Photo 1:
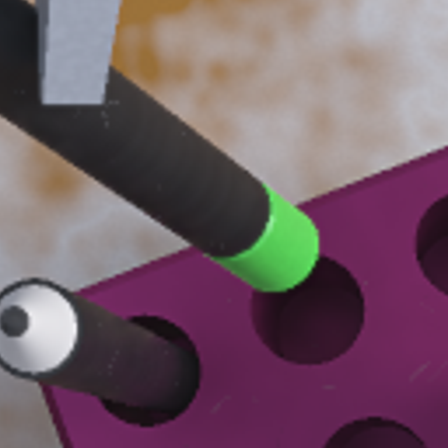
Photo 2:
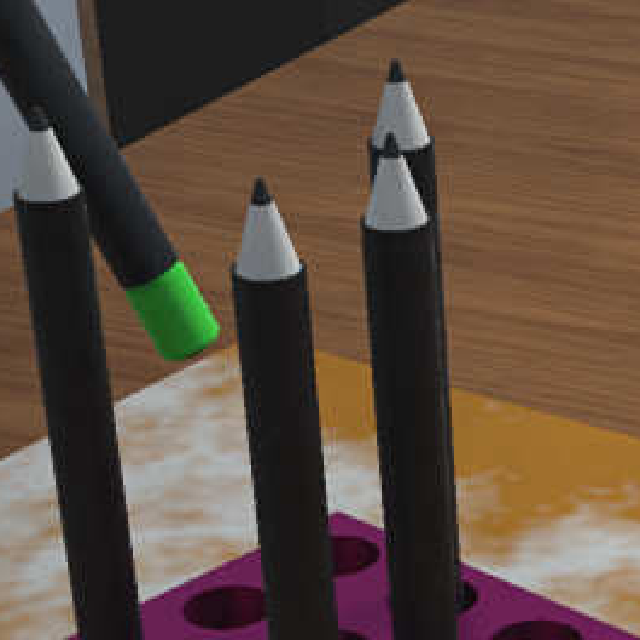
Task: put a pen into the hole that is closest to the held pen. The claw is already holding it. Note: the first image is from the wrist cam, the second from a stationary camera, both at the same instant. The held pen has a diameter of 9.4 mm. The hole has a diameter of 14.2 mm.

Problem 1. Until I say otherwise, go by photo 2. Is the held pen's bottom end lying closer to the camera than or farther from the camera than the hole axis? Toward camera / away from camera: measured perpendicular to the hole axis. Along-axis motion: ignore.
Farther

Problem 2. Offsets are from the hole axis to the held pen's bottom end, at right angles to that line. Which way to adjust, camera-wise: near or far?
Near.

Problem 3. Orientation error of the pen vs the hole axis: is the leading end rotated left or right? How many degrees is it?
Right, 23°

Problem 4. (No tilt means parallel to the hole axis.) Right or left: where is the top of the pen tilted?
left

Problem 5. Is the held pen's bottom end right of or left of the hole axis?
Left

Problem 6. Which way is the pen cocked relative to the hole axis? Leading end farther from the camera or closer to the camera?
Closer

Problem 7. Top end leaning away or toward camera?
away
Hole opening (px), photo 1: (307,308)
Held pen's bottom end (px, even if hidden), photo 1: (280,252)
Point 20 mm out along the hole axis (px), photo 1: (296,294)
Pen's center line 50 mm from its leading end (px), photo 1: (40,78)
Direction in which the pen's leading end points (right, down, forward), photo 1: [0.56, 0.39, 0.74]
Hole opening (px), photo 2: (228,607)
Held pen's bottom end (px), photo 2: (193,349)
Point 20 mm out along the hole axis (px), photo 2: (215,489)
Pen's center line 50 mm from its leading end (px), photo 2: (14,36)
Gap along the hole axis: 42 mm
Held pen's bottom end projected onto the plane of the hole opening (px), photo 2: (222,600)
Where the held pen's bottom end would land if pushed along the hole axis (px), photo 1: (306,288)
